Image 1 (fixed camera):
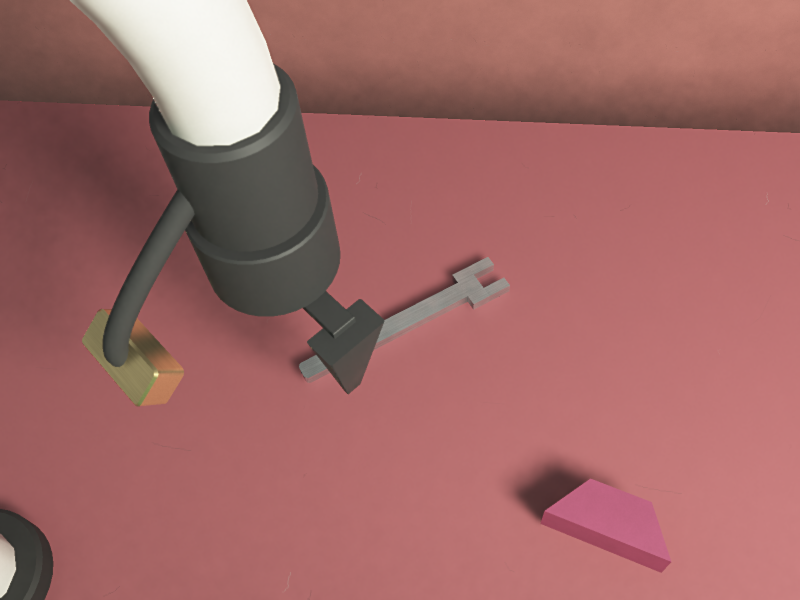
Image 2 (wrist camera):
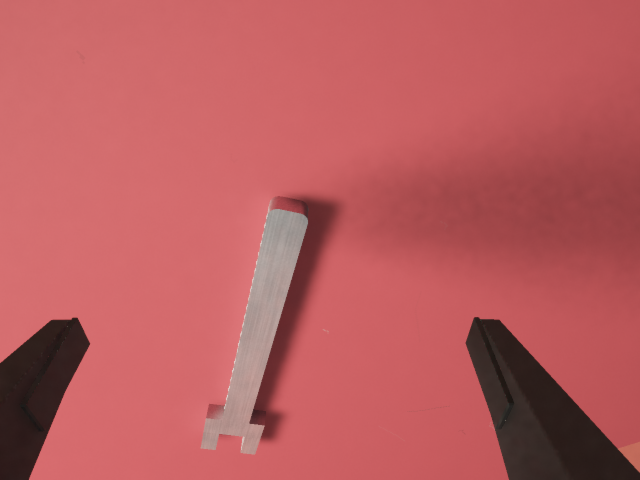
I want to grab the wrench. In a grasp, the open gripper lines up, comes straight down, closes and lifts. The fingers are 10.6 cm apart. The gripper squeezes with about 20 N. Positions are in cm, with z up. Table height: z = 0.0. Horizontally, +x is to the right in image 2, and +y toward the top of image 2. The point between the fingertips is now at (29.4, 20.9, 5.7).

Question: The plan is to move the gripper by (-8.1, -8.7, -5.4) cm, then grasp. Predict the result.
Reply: A finger hits the wrench on the way in.

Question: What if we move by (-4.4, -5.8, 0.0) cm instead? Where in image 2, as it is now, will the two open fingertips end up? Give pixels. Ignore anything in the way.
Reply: (14, 440) and (311, 438)
